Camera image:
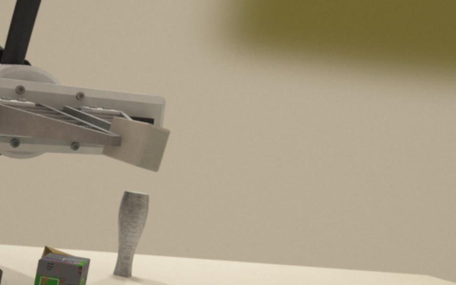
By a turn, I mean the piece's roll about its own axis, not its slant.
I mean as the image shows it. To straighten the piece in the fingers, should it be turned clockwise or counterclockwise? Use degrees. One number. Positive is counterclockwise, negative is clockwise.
13
